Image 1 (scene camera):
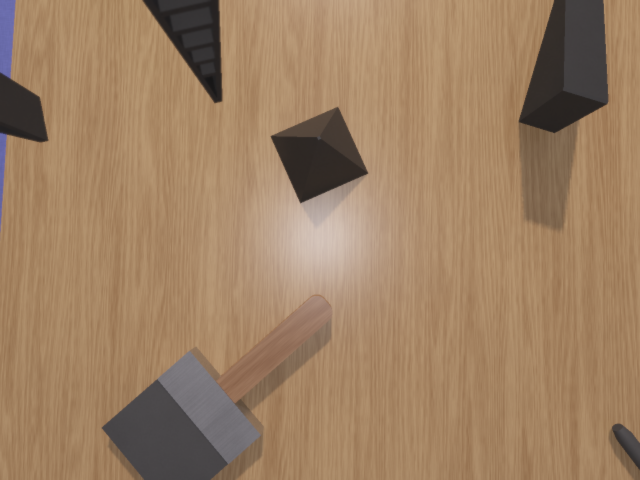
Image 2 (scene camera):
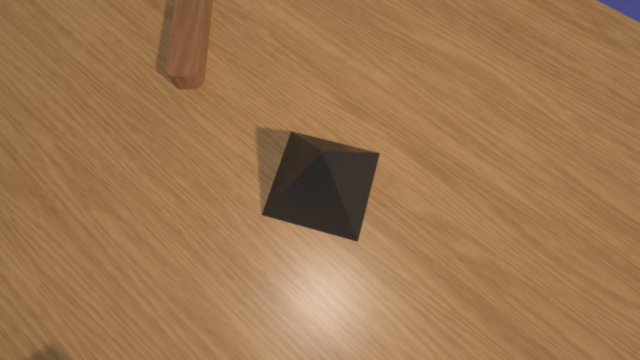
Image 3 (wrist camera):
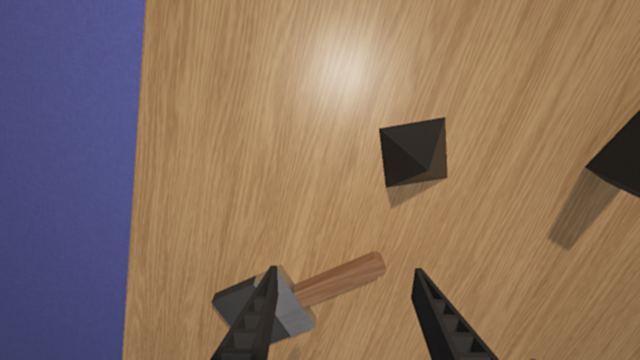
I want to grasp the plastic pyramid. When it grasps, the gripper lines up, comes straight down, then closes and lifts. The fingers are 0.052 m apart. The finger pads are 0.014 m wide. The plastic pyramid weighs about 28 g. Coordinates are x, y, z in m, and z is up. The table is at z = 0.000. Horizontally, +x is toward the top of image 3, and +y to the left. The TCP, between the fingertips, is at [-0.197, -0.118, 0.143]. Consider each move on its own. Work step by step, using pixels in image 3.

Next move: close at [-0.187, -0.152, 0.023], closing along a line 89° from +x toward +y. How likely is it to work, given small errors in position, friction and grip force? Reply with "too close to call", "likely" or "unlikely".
Open fingertips: [345, 159] and [419, 161]
Their height above the table: 0.023 m
Way in: a finger hits the plastic pyramid at [426, 171].
Answer: unlikely

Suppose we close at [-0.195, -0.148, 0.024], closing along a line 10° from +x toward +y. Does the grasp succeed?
Open fingertips: [372, 136] and [380, 203]
Their height above the table: 0.024 m
Way in: clear.
Between the pads: nothing. They close 0.017 m to the side of it.
Answer: No.

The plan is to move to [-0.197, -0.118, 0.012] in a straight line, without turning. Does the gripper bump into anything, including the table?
Path of the gripper's tip: [345, 282] to [334, 167]
Height above the table: 0.143 m to 0.012 m
Nothing is in the way.
Answer: No
